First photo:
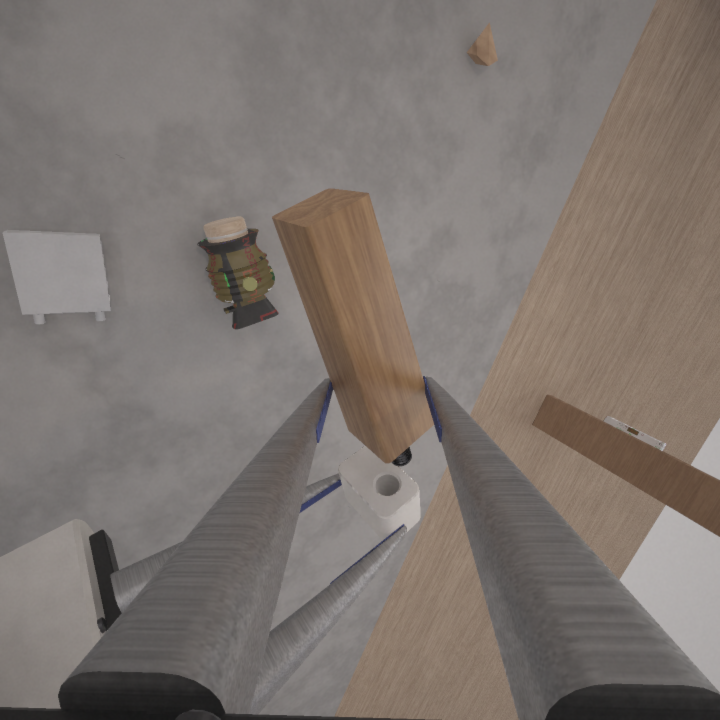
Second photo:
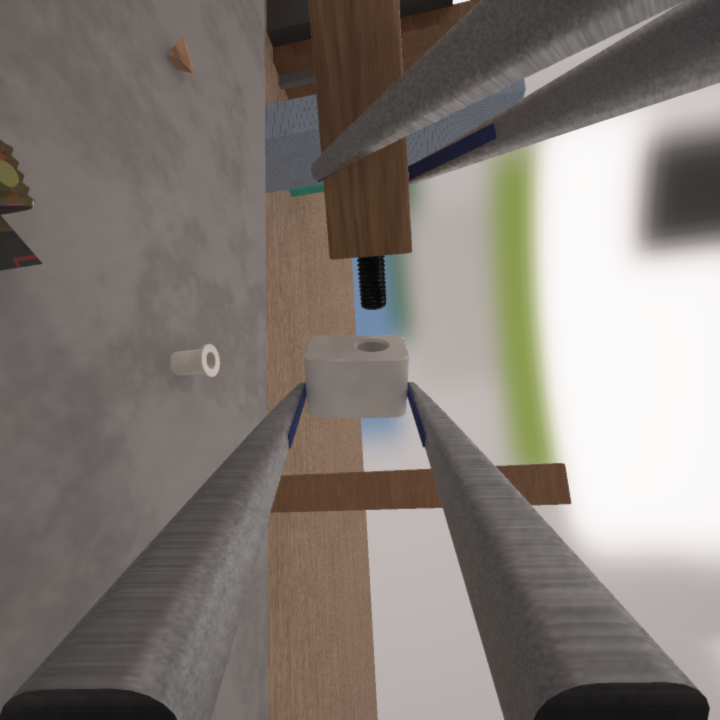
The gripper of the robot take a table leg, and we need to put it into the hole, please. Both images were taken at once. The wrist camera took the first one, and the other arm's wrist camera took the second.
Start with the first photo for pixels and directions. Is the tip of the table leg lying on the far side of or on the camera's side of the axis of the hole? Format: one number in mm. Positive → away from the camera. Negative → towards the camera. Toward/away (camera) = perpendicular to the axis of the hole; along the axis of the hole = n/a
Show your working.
The first photo: tip at (401, 457), hole at (387, 483)
The second photo: tip at (373, 305), hole at (371, 344)
Let g be the gap along the axis, d the offset away from the first photo's camera, and s the offset to the right in the first photo
s ≈ 7.5 mm
In the first photo it looks 10.0 mm out along the axis: 0.53 g + 0.84 d - 0.03 s = 10.0
In the second photo it looks 14.8 mm out along the axis: 0.92 g + 0.21 d + 0.32 s = 14.8
Solving: g = 12.5 mm, d = 4.3 mm
So: 4.3
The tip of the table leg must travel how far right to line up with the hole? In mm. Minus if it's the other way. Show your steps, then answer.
Tip at (401, 457), hole at (387, 483)
Gap along the axis ≈ 12.4 mm
Pushed straight in, it lands at (402, 473)
Its miss has a component of 16.7 px right
Scale that way ≈ 2.21 px/mm
Offset = 16.7 / 2.21 = 7.6 mm
So: -7.6
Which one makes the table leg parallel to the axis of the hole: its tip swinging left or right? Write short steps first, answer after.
Tip at (401, 457)
50 mm back along its center line: (374, 374)
If it were straight, that would be at (392, 372)
The difference has a component of 18.1 px left
At about 2.83 px/mm, that's 18.1 / 2.83 = 6.4 mm
Its tail end leans asin(6.4 / 50) = 7° that way, so its tip points right
So: Left
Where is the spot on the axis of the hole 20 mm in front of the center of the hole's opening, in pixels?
(383, 457)
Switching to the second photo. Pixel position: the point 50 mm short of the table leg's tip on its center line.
(363, 153)
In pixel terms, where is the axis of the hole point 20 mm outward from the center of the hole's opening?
(372, 291)
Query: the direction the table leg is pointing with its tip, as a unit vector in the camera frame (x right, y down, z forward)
[0.08, 0.86, 0.51]
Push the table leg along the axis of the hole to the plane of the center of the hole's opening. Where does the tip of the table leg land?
(373, 336)
